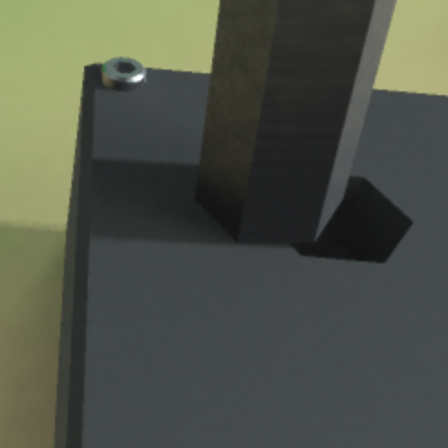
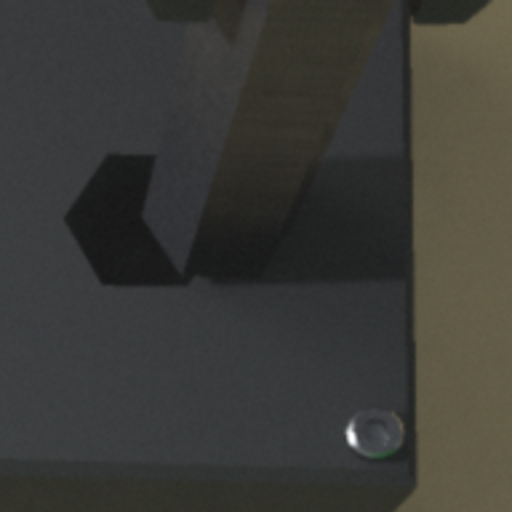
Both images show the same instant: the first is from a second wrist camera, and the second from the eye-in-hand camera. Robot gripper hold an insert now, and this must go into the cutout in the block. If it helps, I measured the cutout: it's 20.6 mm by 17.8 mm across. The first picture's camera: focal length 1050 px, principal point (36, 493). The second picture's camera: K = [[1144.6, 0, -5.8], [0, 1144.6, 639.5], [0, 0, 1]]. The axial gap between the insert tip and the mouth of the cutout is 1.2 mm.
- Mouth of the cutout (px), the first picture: (333, 214)
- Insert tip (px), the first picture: (268, 198)
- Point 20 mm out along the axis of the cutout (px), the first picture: (385, 67)
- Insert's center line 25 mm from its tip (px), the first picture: (305, 12)
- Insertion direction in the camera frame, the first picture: [-0.07, 0.62, 0.78]
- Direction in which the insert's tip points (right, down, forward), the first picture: [0.02, 0.56, 0.83]
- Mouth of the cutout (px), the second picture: (146, 219)
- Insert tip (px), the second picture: (218, 218)
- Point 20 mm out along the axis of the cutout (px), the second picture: (158, 116)
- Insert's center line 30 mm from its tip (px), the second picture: (284, 27)
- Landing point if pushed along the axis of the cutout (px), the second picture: (217, 223)
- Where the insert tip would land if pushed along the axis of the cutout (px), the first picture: (266, 206)
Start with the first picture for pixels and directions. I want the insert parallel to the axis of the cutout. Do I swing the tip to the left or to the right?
Left
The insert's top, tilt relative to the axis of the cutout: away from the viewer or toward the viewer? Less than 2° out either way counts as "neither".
Toward
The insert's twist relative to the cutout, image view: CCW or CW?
CCW
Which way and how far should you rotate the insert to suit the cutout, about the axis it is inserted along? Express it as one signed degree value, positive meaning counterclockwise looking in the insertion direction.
-2°
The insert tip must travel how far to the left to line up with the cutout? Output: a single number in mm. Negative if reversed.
-8.4
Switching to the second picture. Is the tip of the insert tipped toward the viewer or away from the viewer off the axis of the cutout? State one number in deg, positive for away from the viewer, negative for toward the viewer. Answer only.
-5
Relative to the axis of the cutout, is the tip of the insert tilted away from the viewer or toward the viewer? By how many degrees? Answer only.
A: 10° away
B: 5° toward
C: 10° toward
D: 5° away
B
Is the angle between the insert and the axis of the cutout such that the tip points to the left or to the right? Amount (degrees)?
Left, 4°
